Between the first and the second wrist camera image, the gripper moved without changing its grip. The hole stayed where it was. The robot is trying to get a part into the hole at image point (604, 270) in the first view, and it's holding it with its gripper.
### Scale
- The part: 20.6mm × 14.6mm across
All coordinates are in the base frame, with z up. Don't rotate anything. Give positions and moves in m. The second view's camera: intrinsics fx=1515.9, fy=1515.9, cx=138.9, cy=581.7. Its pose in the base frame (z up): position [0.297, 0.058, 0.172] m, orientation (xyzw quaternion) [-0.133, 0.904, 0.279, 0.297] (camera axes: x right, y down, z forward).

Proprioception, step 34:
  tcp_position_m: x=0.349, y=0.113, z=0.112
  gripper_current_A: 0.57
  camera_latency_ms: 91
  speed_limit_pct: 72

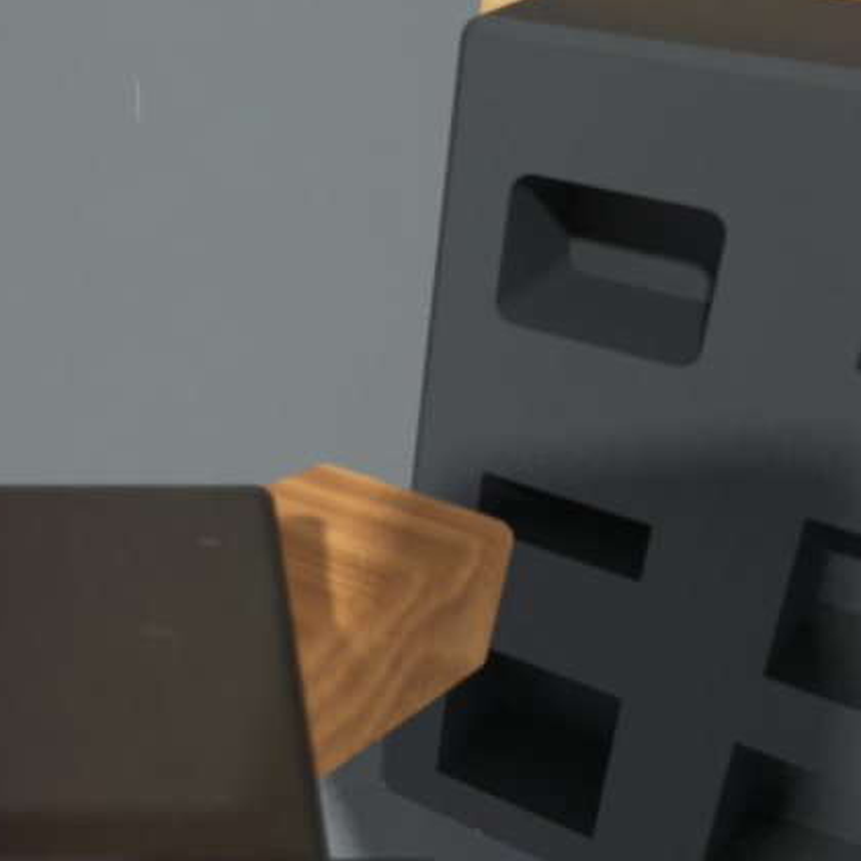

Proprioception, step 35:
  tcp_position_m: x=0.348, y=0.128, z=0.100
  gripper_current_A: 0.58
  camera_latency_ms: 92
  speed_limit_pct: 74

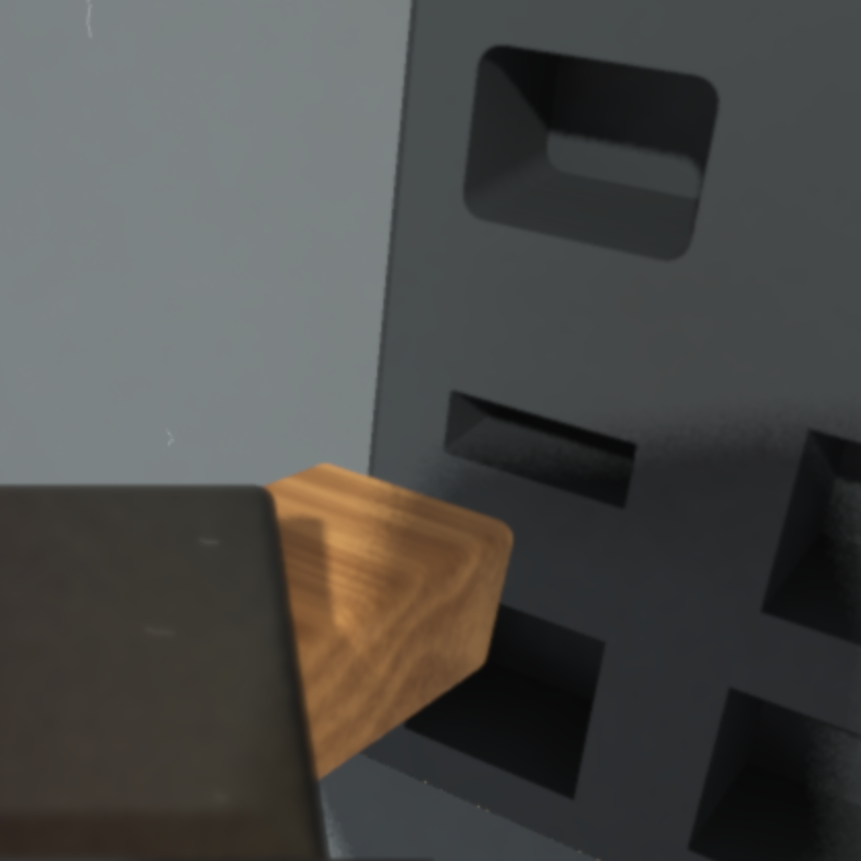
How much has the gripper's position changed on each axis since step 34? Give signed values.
x=-0.001, y=0.015, z=-0.012
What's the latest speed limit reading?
74%
